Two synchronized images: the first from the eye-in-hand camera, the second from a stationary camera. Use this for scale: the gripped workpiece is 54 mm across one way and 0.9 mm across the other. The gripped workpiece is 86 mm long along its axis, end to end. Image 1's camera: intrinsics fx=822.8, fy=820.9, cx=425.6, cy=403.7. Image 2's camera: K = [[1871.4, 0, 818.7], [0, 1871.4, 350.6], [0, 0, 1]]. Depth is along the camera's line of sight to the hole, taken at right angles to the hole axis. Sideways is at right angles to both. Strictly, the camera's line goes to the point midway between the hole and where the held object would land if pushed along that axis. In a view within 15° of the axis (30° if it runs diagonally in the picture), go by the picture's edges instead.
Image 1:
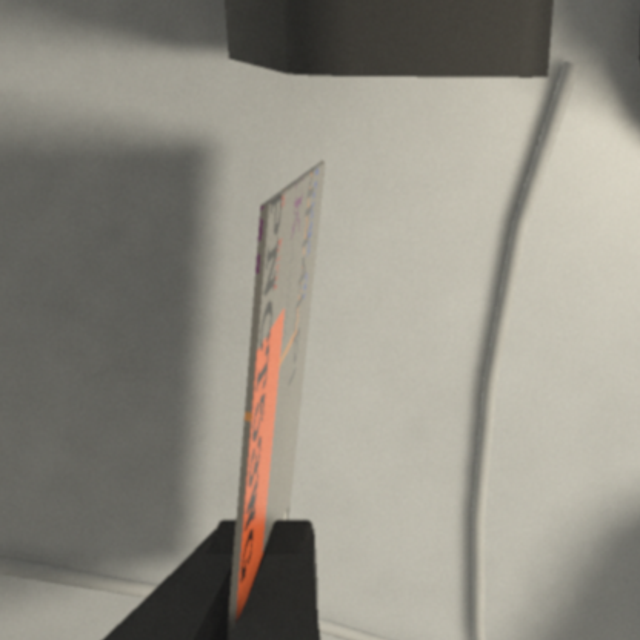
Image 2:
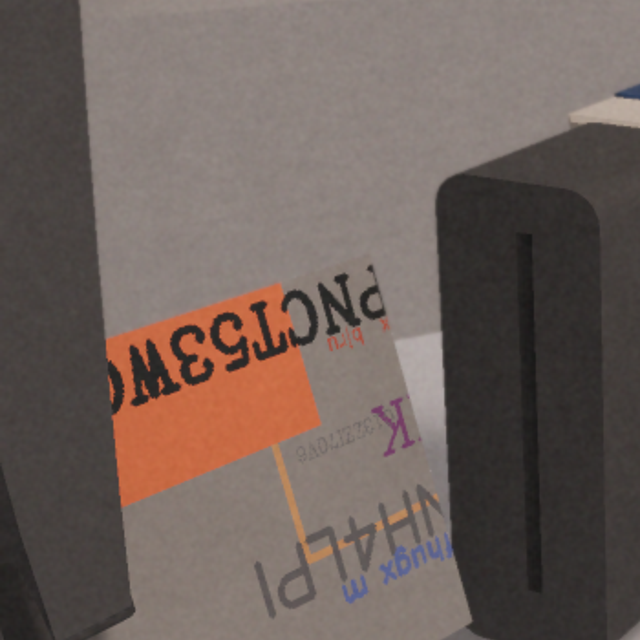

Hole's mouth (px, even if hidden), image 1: (363, 66)
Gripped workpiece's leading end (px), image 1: (300, 177)
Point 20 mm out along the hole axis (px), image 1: (365, 218)
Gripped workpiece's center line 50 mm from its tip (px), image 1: (270, 501)
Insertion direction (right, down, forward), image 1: [0.02, -0.92, -0.40]
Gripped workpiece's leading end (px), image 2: (420, 441)
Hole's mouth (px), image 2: (529, 418)
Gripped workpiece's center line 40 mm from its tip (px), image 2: (192, 543)
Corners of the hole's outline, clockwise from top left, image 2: (515, 231), (531, 234), (542, 593), (527, 590)
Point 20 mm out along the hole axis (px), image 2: (450, 468)
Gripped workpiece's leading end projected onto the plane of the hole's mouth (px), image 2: (477, 407)
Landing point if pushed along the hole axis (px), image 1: (295, 65)

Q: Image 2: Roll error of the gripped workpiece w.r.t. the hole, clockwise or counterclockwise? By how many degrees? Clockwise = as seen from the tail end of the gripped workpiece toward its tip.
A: Counterclockwise, 17.2 degrees

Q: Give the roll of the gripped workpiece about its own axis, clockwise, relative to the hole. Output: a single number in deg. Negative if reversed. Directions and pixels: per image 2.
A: -17.2

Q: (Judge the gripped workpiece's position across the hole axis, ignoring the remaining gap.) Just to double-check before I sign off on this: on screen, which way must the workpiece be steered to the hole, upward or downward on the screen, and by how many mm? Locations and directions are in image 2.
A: Downward, 5.3 mm

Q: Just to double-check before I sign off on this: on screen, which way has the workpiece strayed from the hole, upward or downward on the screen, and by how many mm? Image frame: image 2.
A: Upward, 5.3 mm

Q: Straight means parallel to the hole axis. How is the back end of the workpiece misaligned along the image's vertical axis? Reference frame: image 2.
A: Tilted up

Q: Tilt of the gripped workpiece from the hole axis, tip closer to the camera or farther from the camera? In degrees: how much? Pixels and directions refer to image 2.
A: Closer, 6.4 degrees

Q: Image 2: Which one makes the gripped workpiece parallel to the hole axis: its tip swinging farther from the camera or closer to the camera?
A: Farther

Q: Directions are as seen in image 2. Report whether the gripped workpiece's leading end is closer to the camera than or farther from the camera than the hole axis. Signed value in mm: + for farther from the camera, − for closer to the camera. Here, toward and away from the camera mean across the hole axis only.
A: +7.2

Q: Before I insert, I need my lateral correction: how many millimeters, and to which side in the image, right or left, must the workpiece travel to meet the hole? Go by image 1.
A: 8.7 mm, right

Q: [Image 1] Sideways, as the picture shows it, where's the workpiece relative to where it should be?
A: Too far left
